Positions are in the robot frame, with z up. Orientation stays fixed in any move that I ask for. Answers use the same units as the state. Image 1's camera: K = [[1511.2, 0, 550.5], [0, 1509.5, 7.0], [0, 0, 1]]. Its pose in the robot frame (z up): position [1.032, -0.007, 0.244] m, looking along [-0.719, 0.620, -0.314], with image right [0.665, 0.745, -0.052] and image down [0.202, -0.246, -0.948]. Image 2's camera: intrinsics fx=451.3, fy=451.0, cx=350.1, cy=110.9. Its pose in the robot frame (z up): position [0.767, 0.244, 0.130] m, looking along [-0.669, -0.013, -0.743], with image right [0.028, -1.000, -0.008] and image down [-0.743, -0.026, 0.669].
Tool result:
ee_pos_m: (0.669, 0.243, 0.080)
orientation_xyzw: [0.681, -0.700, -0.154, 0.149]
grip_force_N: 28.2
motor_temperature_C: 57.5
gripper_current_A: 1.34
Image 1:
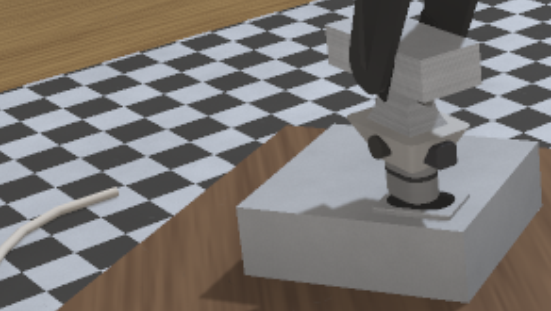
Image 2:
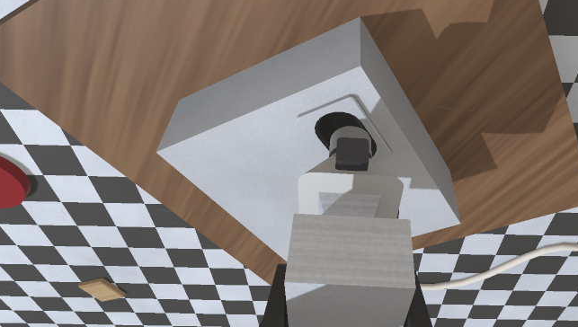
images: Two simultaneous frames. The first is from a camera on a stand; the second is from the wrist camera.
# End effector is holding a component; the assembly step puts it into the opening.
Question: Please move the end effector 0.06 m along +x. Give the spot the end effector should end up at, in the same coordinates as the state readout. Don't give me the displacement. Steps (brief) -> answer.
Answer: Now at (0.669, 0.243, 0.080)
Move by (0.060, 0.000, 0.000)
x: 0.669 + 0.060 = 0.729
y: 0.243 + 0.000 = 0.243
z: 0.080 + 0.000 = 0.080
Answer: (0.729, 0.243, 0.080)
